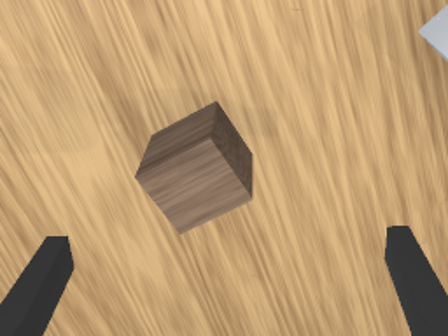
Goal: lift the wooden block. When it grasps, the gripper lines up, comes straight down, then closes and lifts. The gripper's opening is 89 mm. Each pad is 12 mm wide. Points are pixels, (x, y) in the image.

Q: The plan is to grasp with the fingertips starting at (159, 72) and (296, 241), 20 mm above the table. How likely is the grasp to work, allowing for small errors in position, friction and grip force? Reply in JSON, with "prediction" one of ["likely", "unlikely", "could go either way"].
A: {"prediction": "likely"}
